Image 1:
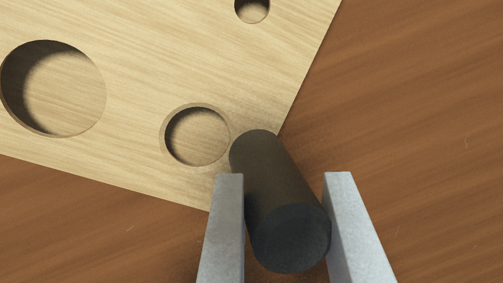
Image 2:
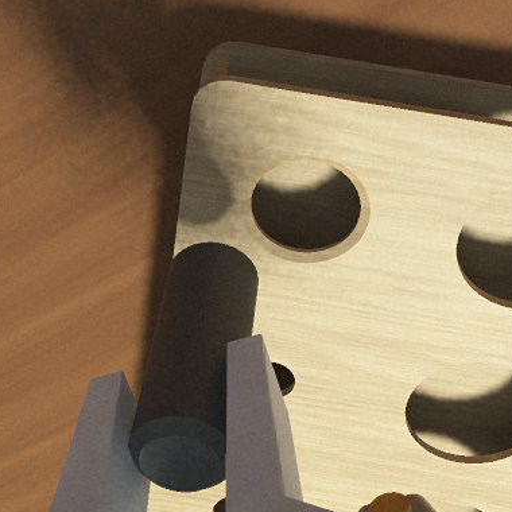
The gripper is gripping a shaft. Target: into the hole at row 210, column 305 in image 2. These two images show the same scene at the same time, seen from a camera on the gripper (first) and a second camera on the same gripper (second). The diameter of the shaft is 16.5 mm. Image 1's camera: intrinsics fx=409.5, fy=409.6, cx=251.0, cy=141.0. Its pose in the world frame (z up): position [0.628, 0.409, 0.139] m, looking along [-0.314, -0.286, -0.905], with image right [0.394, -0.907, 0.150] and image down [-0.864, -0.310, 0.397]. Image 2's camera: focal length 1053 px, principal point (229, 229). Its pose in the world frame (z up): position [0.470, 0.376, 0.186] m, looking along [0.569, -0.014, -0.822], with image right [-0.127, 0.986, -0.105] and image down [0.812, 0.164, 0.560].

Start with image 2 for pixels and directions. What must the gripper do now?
Swing the shaft's rear end 2° closer to the camera, pivoting on its tip. Move the shaft 15.2 mm right and 6.6 mm closer to the camera. Then push it straight in.
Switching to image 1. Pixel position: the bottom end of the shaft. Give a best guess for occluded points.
(255, 153)
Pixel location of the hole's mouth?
(197, 139)
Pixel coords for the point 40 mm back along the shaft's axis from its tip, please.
(288, 228)
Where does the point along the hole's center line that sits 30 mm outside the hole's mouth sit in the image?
(201, 185)
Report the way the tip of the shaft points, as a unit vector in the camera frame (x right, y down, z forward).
[-0.16, -0.36, 0.92]
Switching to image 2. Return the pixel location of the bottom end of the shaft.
(214, 271)
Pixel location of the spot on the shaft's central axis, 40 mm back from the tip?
(185, 434)
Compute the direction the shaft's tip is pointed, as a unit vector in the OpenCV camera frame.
[0.10, -0.59, 0.80]
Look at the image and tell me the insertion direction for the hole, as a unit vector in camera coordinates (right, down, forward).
[0.11, -0.56, 0.82]
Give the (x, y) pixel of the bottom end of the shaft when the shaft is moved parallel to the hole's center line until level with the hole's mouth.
(223, 227)
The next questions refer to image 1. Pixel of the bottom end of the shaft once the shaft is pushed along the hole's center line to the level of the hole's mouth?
(248, 134)
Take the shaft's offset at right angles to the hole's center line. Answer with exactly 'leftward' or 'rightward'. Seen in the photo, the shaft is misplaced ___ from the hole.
rightward
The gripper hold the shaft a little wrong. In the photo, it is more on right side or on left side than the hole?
Right side
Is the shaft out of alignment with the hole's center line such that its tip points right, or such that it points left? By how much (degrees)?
Left, 1°
